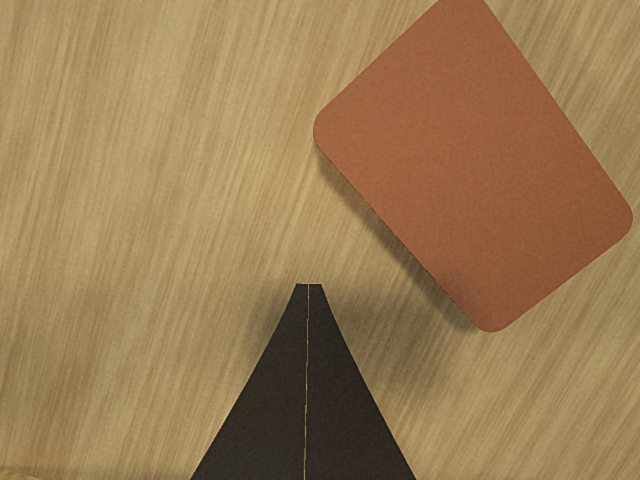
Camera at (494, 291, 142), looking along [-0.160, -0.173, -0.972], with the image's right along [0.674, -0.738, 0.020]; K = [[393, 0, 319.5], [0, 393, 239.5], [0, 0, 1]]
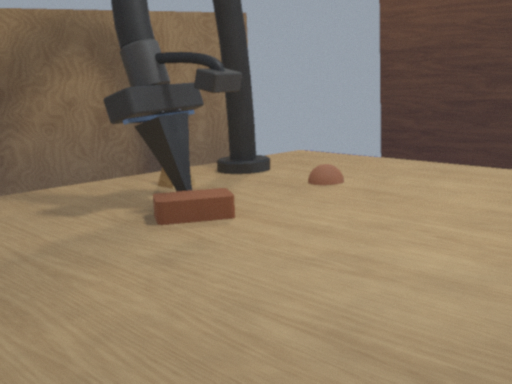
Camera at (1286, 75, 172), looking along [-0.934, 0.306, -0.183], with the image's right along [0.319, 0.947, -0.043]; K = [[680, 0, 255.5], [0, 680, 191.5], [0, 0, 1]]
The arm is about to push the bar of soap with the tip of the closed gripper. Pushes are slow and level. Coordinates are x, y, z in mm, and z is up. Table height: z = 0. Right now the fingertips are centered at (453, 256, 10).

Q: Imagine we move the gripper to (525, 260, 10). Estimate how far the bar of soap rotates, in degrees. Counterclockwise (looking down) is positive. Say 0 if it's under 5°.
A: -26

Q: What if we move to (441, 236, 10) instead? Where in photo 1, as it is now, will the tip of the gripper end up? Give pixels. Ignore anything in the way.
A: (327, 352)
